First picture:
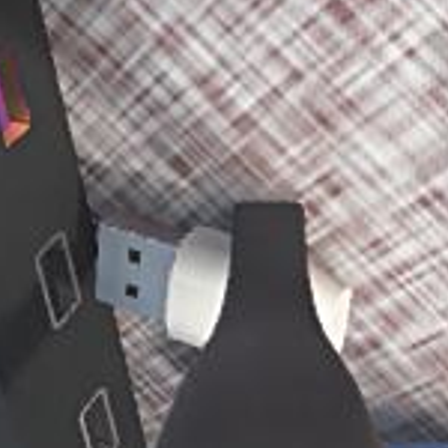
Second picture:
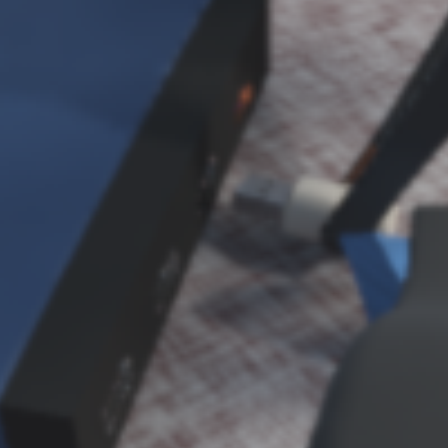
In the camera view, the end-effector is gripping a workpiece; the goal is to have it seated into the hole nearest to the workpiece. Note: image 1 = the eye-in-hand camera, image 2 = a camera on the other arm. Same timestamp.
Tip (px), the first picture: [104, 253]
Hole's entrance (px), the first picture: [58, 280]
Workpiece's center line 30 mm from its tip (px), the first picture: [310, 322]
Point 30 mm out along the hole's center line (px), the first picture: [249, 344]
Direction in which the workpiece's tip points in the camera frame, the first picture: [-0.91, -0.24, 0.34]
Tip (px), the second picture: [240, 190]
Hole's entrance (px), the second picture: [206, 185]
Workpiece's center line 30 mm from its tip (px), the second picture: [374, 224]
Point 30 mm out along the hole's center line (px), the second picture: [346, 202]
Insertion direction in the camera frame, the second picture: [-0.99, -0.11, 0.05]
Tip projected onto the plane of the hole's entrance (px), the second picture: [212, 187]
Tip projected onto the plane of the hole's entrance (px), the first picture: [67, 241]

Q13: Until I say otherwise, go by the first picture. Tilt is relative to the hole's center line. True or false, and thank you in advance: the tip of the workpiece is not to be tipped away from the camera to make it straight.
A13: False

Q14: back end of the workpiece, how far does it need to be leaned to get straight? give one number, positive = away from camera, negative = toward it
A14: -7.1°

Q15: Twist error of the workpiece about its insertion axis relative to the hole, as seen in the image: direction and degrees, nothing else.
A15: clockwise 16.0°
